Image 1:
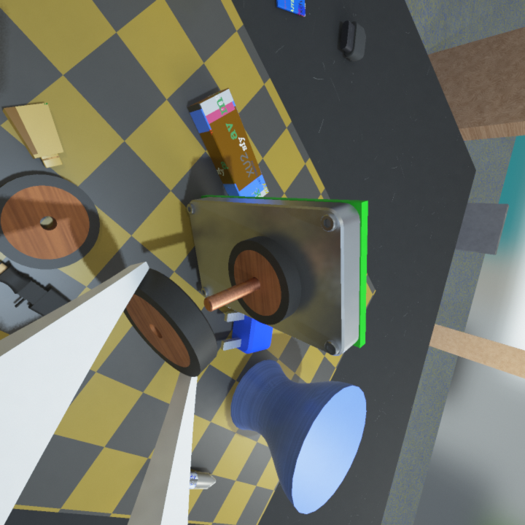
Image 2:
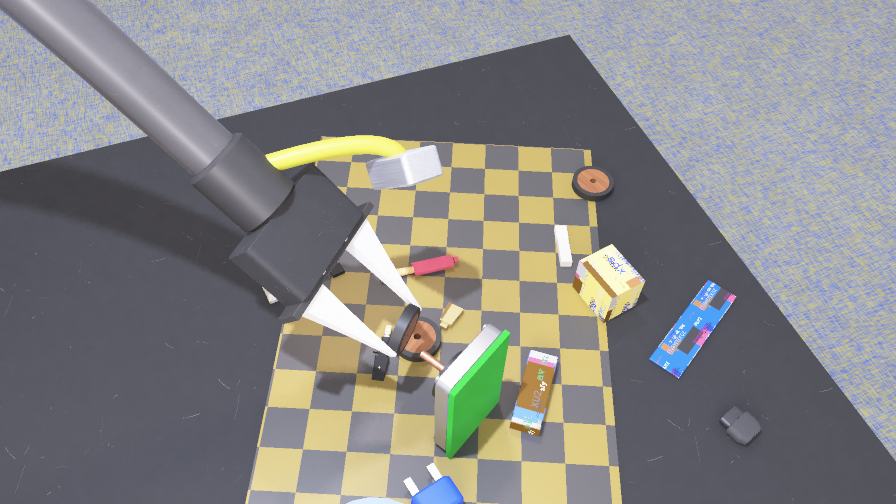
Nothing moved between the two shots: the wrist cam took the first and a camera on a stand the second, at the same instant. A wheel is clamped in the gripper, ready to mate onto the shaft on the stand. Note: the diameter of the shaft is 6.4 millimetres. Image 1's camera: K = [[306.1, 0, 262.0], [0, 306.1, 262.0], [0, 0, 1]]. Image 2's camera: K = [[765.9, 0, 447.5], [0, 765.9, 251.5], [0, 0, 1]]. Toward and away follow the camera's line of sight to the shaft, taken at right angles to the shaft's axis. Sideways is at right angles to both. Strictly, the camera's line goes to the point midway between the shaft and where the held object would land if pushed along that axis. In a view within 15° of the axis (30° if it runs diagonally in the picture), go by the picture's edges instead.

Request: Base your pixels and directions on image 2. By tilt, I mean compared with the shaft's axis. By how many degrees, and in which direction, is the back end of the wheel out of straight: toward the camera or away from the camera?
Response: 12°, toward the camera
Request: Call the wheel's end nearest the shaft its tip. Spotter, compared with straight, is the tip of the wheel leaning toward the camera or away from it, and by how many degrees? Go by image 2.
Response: Away from the camera, 12°
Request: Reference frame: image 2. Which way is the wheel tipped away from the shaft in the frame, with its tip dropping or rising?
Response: rising
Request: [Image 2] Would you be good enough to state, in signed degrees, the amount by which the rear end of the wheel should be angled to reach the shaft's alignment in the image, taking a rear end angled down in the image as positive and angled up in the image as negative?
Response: -11°
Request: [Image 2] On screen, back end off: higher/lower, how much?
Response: Lower, 11°
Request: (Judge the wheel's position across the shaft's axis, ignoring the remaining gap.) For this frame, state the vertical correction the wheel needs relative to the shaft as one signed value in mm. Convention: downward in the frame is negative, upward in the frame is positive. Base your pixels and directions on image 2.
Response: -7 mm
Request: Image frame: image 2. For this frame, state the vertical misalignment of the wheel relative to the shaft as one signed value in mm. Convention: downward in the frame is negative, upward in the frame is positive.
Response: +7 mm
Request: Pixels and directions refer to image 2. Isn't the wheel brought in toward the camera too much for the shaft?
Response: Yes
